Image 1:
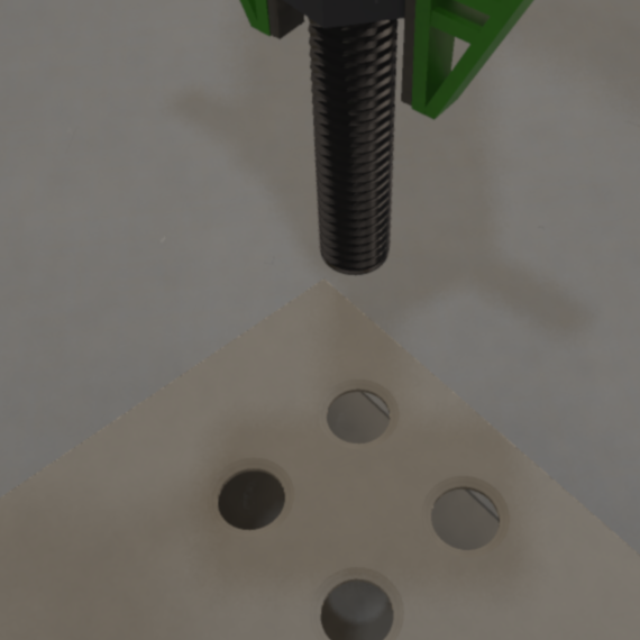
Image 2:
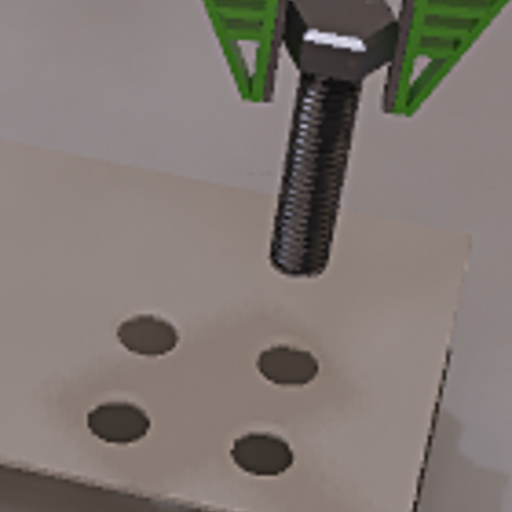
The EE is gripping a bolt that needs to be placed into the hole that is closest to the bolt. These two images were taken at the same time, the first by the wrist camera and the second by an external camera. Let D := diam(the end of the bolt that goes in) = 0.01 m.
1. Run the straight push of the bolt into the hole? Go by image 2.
Yes. It's lined up and straight, so push it straight in.

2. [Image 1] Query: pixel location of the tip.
(354, 250)

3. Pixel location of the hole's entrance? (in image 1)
(358, 413)

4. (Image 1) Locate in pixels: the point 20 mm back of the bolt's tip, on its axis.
(353, 141)

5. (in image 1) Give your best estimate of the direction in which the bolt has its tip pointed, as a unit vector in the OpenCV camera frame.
[-0.01, 0.61, 0.80]

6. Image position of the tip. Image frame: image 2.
(298, 260)

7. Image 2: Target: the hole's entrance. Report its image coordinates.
(263, 449)

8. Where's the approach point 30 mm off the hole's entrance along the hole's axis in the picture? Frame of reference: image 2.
(285, 323)

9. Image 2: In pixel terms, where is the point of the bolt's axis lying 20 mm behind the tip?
(315, 163)

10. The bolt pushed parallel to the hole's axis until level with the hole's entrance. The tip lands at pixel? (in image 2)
(264, 448)

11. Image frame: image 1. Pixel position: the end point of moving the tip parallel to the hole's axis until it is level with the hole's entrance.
(355, 414)

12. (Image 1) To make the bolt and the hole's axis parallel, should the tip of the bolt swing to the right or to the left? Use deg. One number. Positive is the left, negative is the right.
0
